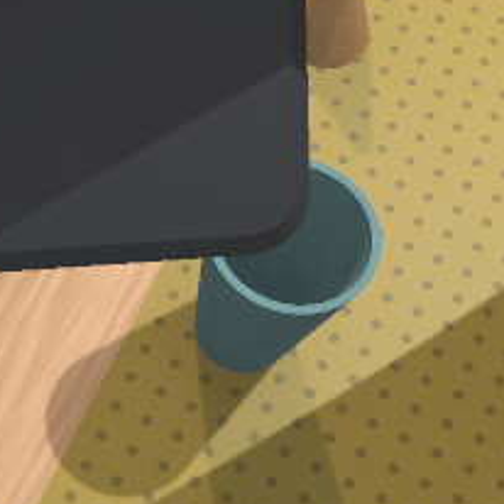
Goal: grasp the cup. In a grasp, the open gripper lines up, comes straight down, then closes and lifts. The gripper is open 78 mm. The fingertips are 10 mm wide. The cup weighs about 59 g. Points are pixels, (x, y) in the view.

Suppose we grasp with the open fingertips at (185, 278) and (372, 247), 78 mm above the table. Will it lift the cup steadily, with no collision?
Yes.
